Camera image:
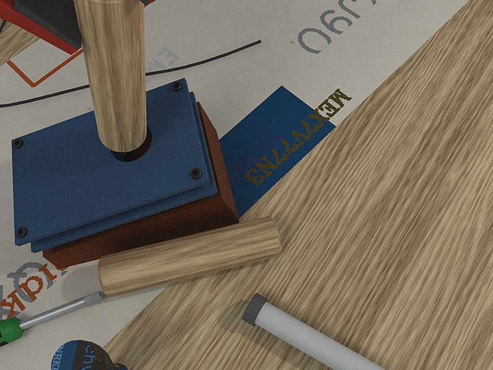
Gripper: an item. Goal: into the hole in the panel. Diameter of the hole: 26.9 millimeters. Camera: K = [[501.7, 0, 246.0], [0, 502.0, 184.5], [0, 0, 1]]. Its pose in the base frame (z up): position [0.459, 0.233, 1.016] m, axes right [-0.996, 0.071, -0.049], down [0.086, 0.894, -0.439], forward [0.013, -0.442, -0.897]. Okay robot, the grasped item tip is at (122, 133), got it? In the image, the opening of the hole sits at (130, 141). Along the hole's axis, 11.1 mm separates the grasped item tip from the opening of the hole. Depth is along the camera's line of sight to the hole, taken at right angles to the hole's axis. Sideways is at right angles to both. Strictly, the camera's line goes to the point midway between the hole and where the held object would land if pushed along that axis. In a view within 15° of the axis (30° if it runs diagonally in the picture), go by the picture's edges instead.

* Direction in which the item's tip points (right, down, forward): [-0.16, 0.43, 0.89]
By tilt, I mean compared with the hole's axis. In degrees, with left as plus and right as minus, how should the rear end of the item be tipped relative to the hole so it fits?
+19°
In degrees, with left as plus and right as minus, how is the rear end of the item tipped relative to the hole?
-19°
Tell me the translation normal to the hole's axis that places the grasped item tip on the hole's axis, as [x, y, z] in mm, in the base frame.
[0.5, -0.9, -0.1]
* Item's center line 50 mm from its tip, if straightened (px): (75, 83)
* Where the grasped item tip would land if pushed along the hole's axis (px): (131, 142)
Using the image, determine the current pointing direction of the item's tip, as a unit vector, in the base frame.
[0.21, -0.02, -0.98]
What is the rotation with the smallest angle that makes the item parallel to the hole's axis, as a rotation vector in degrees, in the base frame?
[-1, 23, -1]
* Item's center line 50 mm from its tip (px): (117, 79)
